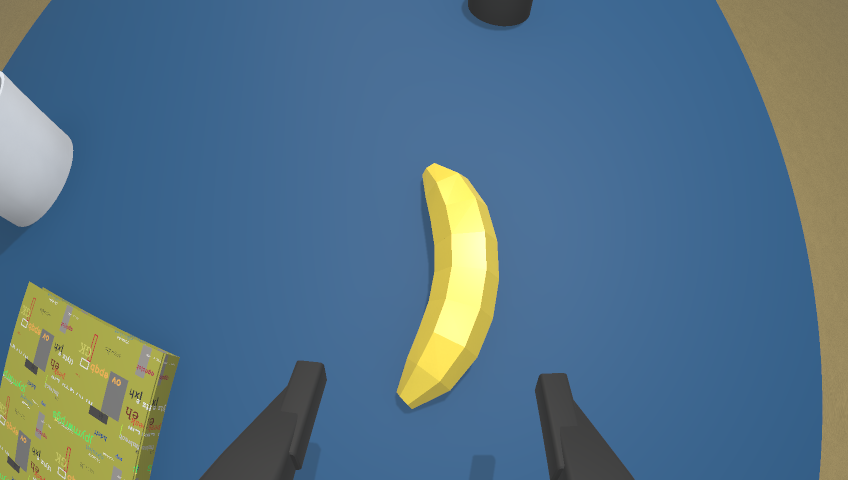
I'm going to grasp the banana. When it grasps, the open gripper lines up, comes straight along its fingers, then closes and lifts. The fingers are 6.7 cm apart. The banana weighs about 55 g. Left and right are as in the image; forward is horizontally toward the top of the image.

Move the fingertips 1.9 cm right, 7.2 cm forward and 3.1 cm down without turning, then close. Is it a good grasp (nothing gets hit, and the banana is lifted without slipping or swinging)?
No.

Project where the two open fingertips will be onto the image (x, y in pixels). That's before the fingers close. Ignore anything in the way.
(396, 206) and (549, 213)

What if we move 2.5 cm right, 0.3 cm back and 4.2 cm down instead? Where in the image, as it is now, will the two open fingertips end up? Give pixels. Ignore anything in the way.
(410, 387) and (569, 389)

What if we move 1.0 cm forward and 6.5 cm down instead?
(359, 359) and (502, 366)

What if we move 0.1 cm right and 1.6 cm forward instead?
(330, 322) and (536, 332)
